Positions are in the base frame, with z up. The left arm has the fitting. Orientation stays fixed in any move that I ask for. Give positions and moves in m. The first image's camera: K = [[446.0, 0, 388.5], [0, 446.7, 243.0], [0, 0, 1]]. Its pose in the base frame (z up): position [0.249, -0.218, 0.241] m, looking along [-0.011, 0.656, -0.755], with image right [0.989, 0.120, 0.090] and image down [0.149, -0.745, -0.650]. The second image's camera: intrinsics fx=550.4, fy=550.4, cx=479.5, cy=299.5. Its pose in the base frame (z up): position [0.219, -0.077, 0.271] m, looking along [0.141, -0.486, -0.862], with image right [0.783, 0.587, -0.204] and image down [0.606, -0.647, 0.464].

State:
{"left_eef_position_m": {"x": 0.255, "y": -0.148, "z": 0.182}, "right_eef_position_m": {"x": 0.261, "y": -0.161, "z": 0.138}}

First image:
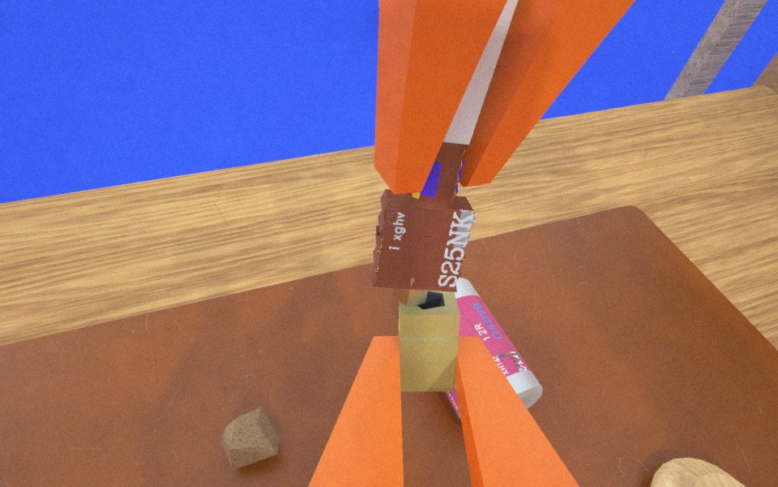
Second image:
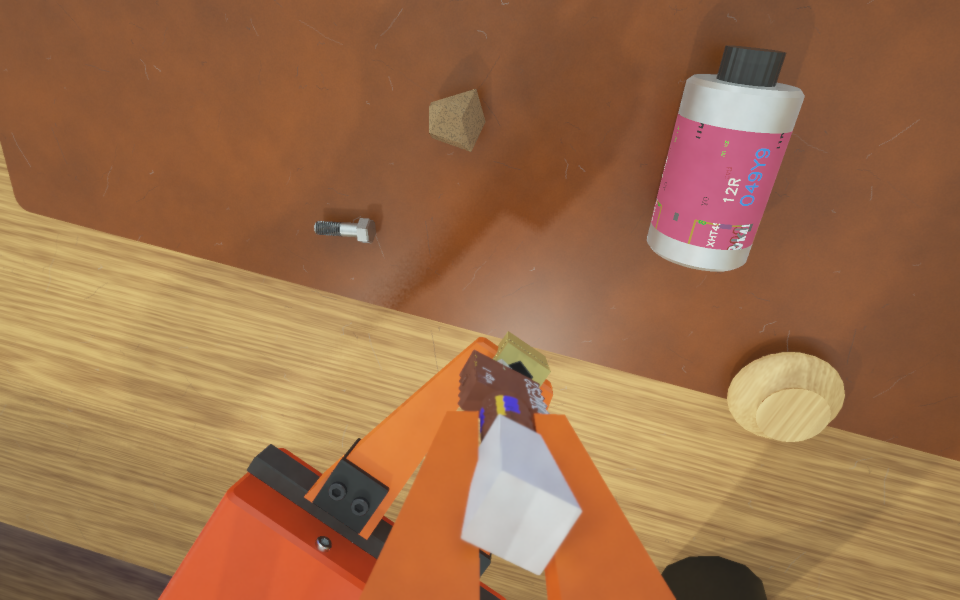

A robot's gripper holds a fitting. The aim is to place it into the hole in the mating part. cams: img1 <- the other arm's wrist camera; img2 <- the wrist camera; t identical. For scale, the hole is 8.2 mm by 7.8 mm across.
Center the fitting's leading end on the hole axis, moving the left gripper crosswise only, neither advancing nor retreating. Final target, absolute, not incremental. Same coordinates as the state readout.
{"x": 0.259, "y": -0.146, "z": 0.182}

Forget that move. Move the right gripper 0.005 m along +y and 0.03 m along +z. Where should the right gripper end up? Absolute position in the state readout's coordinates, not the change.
{"x": 0.261, "y": -0.156, "z": 0.168}
